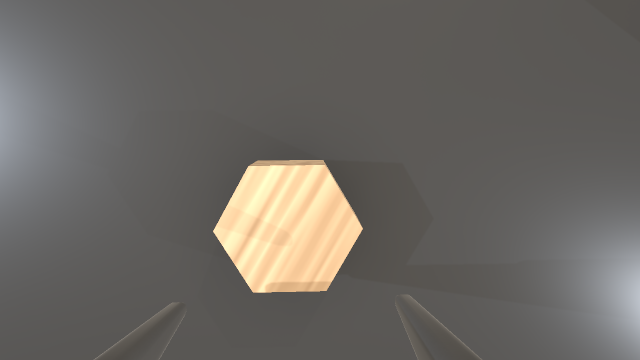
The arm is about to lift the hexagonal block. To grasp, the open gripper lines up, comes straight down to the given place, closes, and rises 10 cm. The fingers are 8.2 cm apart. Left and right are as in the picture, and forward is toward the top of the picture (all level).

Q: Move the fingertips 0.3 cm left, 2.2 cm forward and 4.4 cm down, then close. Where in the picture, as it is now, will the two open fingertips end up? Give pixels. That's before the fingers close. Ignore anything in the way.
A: (207, 225) and (372, 220)

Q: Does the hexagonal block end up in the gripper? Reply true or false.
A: true

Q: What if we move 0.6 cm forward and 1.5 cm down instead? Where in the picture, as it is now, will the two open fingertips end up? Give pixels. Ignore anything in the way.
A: (197, 278) and (387, 271)

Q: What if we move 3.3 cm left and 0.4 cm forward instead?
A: (99, 298) and (310, 291)

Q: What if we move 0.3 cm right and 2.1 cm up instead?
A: (177, 335) and (417, 327)
